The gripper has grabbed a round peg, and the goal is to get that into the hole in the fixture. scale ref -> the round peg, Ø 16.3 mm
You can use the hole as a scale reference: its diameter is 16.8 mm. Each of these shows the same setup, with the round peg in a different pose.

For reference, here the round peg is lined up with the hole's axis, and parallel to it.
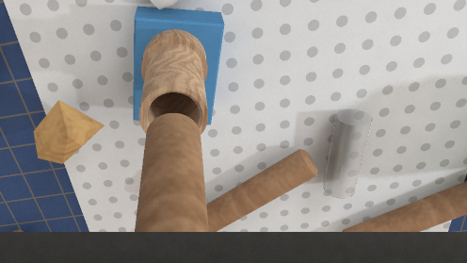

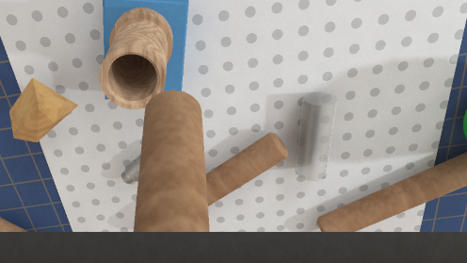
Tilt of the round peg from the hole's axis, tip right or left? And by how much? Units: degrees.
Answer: left, 2°
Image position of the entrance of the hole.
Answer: (132, 79)
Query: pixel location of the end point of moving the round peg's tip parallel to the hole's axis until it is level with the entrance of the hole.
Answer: (173, 79)

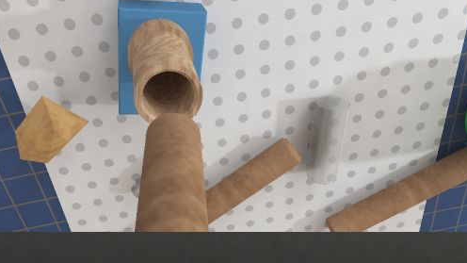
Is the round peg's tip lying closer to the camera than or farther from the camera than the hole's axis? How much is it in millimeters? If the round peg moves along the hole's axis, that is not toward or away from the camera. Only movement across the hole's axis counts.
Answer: farther, 6 mm
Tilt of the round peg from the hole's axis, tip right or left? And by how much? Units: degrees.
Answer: right, 6°
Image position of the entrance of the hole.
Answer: (168, 97)
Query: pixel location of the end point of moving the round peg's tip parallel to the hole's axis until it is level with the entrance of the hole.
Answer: (169, 114)
